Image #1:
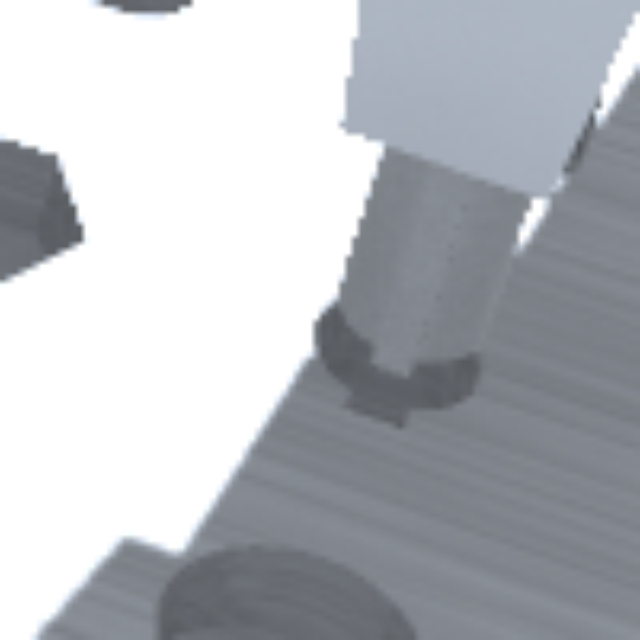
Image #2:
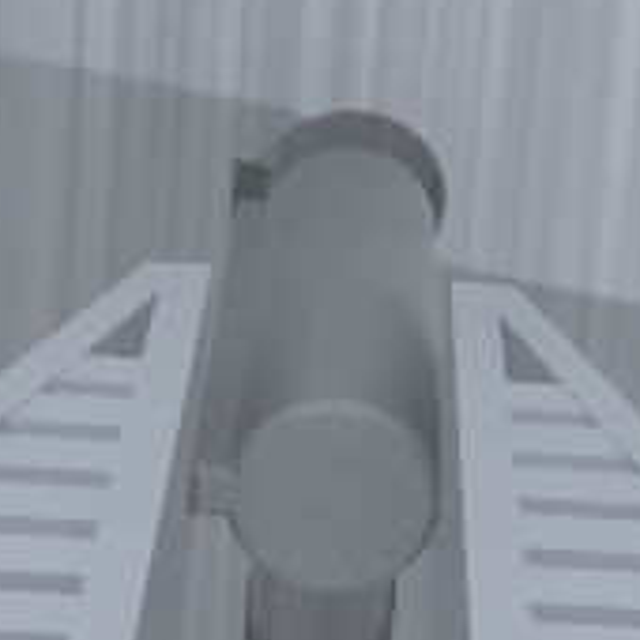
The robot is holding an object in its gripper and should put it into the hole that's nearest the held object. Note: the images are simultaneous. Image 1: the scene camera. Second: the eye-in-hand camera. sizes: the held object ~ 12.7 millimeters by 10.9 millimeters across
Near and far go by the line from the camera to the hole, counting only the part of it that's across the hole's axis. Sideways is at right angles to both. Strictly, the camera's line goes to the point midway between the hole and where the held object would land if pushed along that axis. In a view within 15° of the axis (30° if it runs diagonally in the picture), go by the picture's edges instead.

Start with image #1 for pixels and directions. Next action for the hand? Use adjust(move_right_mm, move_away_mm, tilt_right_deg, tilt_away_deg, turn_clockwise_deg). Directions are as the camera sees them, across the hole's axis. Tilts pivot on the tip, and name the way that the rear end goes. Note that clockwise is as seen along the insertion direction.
adjust(-0.1, 0.0, 0, 0, 0)
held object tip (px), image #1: [410, 314]
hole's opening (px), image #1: [398, 349]
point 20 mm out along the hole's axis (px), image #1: [466, 143]
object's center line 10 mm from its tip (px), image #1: [444, 211]
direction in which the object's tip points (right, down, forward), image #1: [-0.10, 0.77, 0.63]
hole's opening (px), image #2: [351, 198]
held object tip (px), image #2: [349, 223]
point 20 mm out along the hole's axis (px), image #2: [341, 353]
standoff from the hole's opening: 3.6 mm
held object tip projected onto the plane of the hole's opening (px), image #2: [351, 199]
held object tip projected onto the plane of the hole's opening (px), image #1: [398, 349]
